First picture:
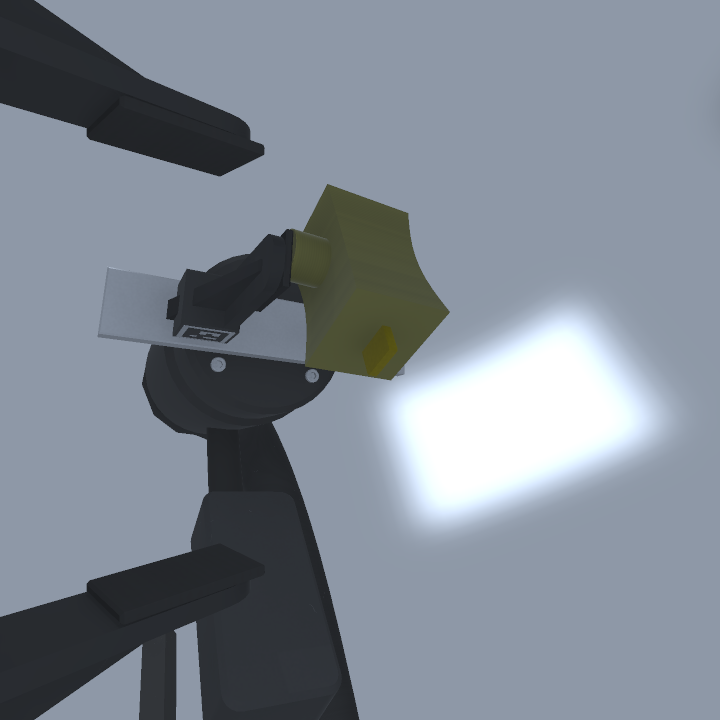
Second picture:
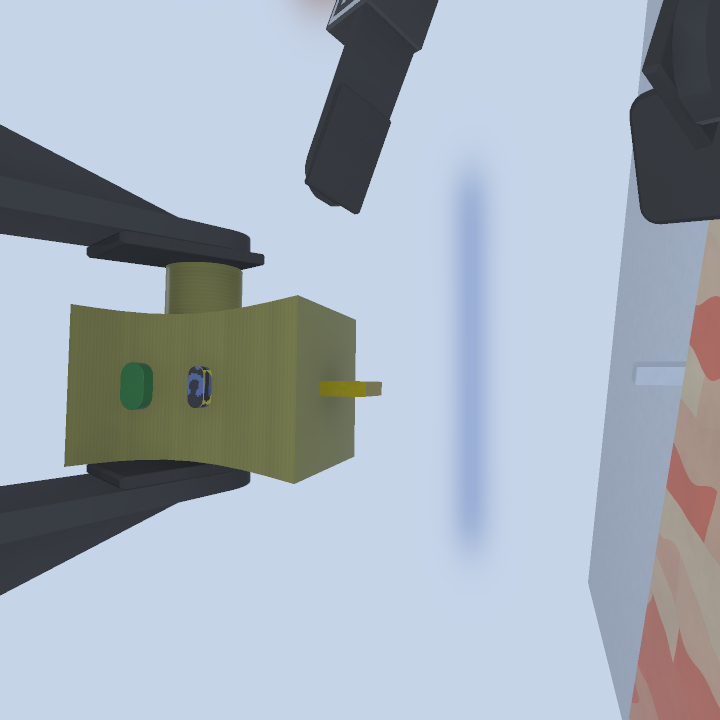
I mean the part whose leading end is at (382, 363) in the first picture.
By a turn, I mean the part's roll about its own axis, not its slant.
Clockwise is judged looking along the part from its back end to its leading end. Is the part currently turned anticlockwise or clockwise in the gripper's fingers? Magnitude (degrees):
anticlockwise, 3°
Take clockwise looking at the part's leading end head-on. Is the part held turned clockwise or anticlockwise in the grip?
clockwise
